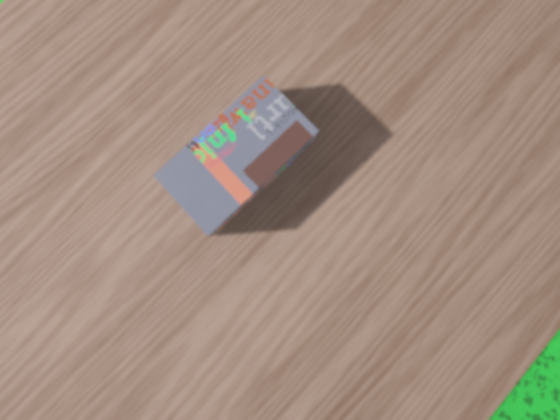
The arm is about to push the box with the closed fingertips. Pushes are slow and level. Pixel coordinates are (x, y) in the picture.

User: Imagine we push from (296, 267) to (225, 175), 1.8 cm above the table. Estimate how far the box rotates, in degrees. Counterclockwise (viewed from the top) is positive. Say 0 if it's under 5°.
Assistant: -23
